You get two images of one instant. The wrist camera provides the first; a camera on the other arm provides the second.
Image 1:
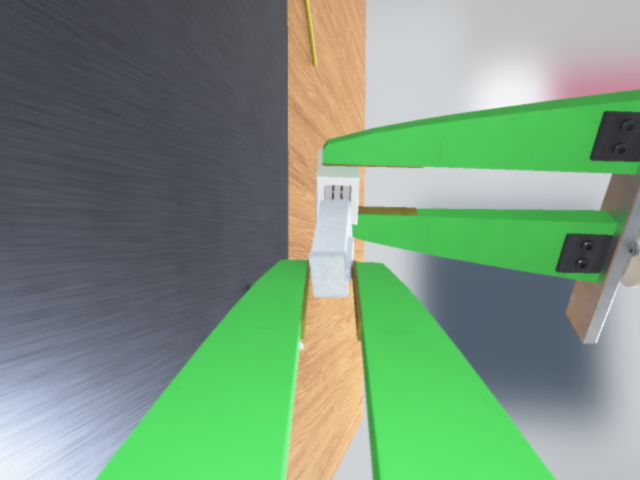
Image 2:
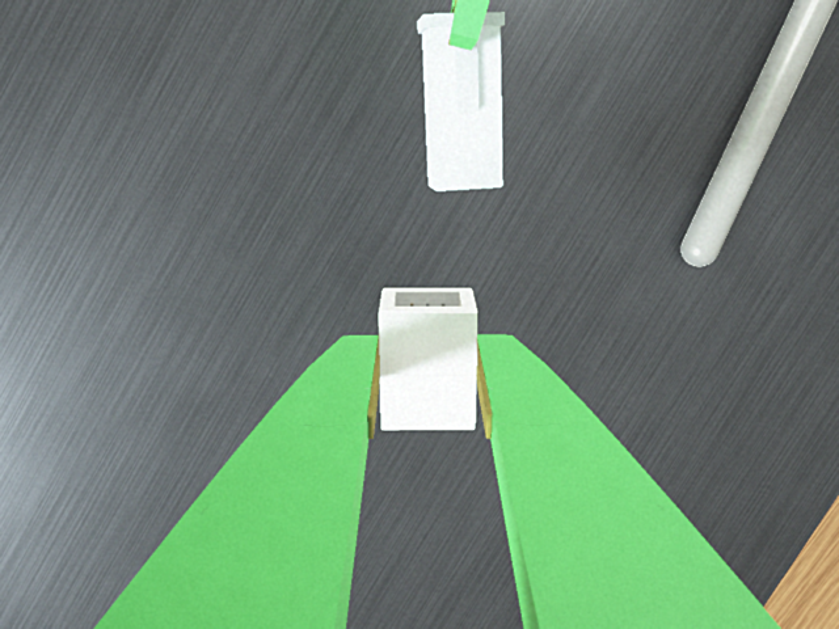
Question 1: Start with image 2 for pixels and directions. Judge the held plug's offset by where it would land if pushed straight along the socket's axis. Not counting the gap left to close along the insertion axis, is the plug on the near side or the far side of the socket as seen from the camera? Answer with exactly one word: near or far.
far

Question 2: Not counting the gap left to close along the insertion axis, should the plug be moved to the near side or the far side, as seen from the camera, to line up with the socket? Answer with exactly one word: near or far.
near

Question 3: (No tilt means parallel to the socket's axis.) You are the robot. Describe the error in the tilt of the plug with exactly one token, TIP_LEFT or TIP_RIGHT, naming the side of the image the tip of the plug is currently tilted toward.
TIP_RIGHT

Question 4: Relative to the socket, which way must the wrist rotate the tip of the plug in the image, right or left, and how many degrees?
Left, 2 degrees

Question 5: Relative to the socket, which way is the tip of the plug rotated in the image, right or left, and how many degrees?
Right, 2 degrees

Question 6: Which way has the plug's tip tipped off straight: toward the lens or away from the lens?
Toward the lens, by 4°.

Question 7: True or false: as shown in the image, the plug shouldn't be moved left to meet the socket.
False
